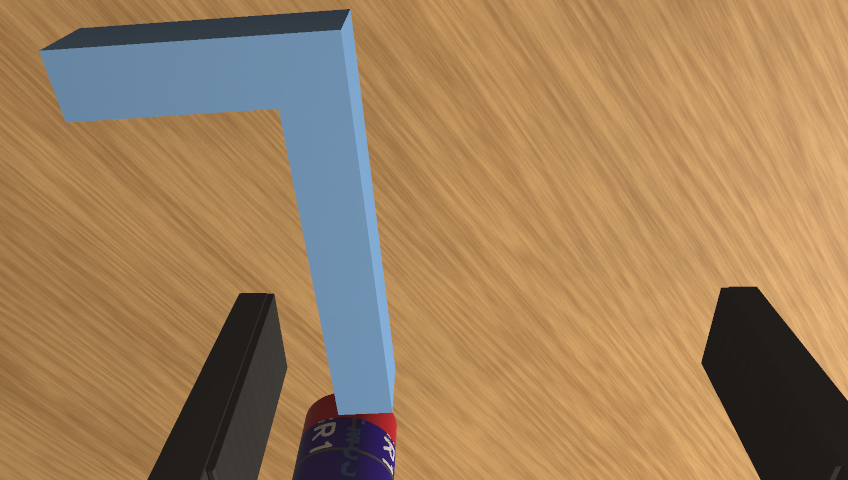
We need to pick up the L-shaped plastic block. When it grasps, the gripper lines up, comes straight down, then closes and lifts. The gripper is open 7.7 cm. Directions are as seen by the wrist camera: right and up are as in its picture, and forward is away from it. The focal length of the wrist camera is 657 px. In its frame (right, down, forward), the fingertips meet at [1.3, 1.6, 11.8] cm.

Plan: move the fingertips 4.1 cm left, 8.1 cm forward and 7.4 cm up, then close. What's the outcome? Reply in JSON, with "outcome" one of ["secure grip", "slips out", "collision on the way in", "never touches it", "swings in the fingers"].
{"outcome": "collision on the way in"}

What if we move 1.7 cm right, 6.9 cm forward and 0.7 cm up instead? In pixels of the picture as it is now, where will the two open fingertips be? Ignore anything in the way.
[391, 272] and [662, 268]
